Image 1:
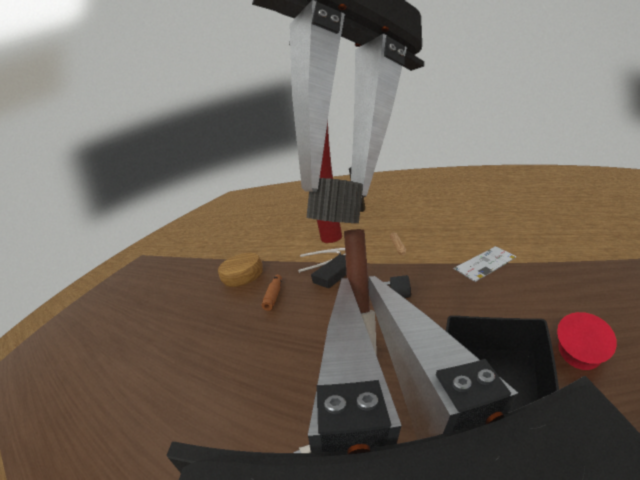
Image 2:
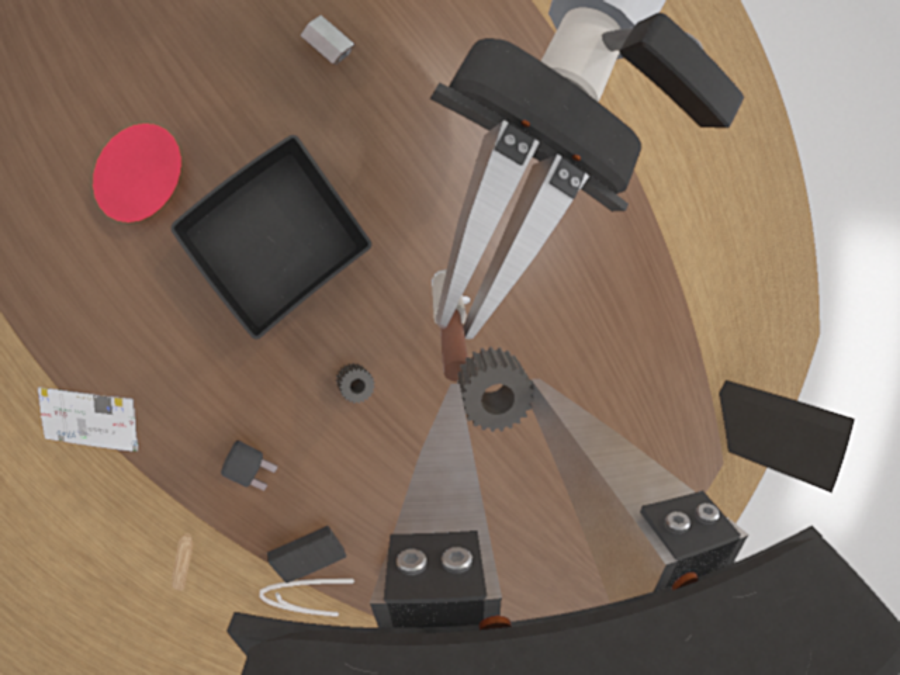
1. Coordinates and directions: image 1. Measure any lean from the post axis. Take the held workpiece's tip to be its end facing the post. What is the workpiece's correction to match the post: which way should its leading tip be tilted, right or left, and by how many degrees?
Right, 11 degrees

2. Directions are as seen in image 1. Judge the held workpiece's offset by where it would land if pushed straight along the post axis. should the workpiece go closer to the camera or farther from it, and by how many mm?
farther from the camera, 8.7 mm

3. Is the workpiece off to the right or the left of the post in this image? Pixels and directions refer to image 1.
The left

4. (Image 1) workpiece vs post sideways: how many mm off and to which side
12.3 mm, left

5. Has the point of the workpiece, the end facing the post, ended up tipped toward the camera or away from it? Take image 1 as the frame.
Away from it

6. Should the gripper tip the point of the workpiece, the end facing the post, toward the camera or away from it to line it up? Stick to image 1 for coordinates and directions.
Toward the camera
